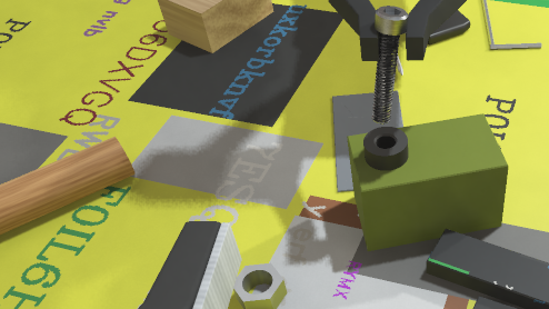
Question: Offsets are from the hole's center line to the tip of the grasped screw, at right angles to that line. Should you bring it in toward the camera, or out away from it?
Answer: In toward the camera
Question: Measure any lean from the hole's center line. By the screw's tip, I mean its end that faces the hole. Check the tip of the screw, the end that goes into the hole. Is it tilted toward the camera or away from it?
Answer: Toward the camera
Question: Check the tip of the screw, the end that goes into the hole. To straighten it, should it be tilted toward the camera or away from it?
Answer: Away from it
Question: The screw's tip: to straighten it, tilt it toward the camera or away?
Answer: Away, by 8.6°.
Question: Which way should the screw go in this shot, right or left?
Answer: It should go right.
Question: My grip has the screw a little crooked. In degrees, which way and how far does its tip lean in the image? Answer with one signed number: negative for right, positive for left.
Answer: 8.8°
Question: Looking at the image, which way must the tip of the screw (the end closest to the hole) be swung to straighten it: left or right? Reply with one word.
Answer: right
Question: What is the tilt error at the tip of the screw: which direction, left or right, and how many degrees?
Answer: Left, 8.8°
